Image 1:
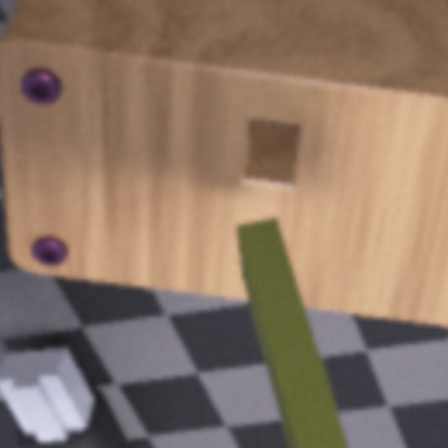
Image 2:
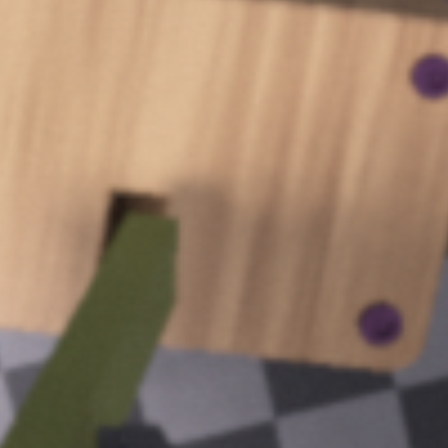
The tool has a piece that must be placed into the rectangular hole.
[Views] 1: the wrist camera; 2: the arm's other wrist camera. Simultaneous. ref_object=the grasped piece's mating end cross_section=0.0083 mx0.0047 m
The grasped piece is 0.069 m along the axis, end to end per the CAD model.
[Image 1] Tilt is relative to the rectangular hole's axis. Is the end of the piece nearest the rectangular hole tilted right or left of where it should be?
left
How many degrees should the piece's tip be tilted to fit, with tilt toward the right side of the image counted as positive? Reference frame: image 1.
18°
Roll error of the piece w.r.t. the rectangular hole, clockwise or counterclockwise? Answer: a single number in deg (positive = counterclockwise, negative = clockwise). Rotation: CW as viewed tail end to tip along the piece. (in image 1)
+8
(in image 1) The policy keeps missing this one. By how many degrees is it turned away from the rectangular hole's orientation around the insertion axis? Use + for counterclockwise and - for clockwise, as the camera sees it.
8°
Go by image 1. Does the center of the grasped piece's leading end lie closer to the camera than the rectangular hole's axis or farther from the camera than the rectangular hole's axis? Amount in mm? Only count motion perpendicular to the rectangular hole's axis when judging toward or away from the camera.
Farther, 3.3 mm
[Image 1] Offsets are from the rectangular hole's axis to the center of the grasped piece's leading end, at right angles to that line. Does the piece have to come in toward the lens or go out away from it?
in
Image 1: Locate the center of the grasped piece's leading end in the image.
[258, 246]
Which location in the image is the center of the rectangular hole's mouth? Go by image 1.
[271, 154]
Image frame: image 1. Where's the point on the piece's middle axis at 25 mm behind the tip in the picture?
[309, 420]
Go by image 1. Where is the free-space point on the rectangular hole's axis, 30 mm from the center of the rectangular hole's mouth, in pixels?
[237, 348]
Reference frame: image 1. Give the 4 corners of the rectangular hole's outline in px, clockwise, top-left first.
[249, 120], [299, 127], [292, 187], [244, 181]
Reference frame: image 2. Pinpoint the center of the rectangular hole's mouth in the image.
[132, 238]
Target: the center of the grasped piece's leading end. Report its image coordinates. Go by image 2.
[152, 257]
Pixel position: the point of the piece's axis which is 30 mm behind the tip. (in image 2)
[80, 404]
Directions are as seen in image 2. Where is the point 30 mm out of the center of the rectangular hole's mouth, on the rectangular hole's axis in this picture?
[178, 383]
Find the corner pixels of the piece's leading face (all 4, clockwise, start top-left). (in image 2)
[128, 213], [178, 218], [176, 302], [127, 296]
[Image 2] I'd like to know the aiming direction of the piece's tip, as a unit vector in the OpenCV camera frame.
[0.28, -0.22, 0.93]
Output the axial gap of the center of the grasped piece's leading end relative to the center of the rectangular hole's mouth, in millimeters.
12.1 mm
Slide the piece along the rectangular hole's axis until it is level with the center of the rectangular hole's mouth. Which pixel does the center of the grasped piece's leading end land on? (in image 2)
[135, 207]
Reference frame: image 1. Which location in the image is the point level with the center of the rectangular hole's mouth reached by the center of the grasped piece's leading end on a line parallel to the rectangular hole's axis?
[271, 175]
